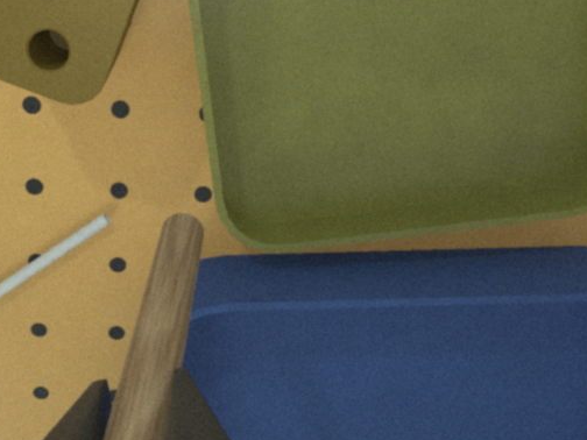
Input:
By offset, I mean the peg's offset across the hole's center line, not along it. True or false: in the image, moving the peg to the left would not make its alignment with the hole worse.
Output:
True
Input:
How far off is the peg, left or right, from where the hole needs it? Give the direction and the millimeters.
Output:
41.0 mm right
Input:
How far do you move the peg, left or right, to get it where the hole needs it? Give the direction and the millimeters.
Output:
41.0 mm left
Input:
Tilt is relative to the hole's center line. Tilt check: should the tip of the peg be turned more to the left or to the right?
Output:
left
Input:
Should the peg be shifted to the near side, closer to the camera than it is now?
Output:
Yes
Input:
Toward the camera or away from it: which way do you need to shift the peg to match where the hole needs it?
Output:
Toward
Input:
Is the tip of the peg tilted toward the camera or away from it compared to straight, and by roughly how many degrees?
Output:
Toward the camera, 7°
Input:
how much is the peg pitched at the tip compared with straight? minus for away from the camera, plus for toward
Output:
+7°
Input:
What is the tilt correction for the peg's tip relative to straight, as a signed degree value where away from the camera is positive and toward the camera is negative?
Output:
+7°
